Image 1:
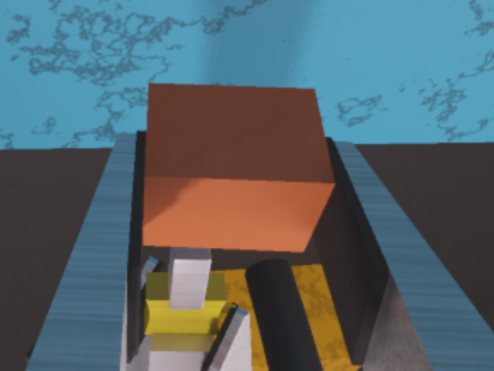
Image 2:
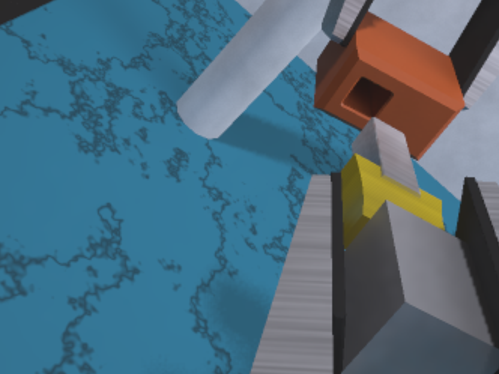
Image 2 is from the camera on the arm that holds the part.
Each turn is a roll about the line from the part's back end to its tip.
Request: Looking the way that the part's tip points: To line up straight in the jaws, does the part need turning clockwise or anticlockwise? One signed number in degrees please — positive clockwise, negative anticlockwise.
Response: -30

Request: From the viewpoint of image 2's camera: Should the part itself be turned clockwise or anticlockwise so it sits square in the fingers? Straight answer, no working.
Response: Anticlockwise

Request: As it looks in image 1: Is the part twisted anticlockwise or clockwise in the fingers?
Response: Anticlockwise

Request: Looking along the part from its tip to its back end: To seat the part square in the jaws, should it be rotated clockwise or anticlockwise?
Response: Clockwise
